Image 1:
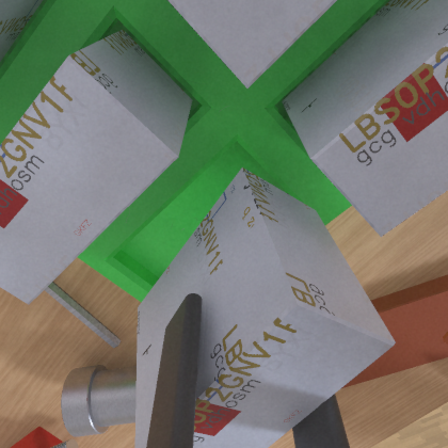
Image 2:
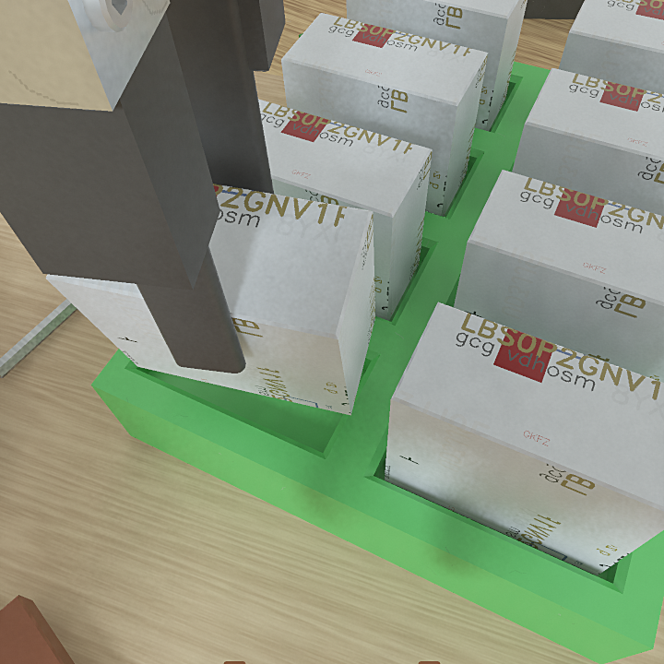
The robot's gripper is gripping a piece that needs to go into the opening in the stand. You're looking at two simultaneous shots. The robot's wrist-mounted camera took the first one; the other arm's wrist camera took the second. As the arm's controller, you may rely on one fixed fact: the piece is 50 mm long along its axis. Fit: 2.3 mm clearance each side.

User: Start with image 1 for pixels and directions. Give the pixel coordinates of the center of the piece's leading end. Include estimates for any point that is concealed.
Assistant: (222, 259)

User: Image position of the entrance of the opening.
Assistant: (203, 235)

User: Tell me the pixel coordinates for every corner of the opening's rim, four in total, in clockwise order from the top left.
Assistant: (111, 260), (237, 143), (302, 209), (177, 308)

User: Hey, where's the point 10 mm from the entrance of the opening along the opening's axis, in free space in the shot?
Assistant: (202, 251)

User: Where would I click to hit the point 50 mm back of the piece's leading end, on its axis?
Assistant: (256, 408)

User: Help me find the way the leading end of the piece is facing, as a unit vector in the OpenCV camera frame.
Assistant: [-0.16, -0.60, 0.78]

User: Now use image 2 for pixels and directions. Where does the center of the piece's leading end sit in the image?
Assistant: (257, 342)

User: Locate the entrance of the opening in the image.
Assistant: (252, 361)

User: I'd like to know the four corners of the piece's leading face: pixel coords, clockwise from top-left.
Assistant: (175, 280), (372, 320), (349, 413), (141, 365)

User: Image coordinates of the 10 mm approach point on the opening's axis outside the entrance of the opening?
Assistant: (246, 343)

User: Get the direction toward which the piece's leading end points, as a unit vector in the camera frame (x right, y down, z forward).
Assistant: [0.07, 0.39, 0.92]

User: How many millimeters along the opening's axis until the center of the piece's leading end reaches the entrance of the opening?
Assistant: 18.5 mm

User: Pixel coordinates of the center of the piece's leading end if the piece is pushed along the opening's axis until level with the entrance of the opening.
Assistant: (266, 376)

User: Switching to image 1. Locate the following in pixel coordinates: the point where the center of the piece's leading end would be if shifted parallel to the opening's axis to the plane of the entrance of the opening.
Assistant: (222, 229)

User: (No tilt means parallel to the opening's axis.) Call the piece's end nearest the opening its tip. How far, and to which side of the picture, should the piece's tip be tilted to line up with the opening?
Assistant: 9° to the right

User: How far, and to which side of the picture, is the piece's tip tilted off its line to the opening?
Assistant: 9° to the left

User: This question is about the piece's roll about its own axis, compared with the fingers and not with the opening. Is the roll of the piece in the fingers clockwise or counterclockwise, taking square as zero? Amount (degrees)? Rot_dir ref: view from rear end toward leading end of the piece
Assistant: Clockwise, 6°

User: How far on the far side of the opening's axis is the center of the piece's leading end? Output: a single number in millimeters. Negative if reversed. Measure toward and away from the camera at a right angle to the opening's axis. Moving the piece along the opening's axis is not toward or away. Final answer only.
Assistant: -2.8

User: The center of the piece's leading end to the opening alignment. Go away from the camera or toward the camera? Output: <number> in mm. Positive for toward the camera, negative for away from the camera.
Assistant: -2.8

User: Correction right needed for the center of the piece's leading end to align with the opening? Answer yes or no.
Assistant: No

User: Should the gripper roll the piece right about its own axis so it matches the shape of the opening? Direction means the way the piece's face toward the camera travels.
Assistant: Yes

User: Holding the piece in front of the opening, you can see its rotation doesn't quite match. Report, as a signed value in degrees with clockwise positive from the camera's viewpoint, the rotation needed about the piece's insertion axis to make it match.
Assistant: +11 degrees

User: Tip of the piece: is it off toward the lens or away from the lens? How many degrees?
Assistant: Toward the lens, 5°

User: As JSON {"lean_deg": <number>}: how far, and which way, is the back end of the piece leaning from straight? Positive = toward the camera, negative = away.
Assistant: {"lean_deg": -5}

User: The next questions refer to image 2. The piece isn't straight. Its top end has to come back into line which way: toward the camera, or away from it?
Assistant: away

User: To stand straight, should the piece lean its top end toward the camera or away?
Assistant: away
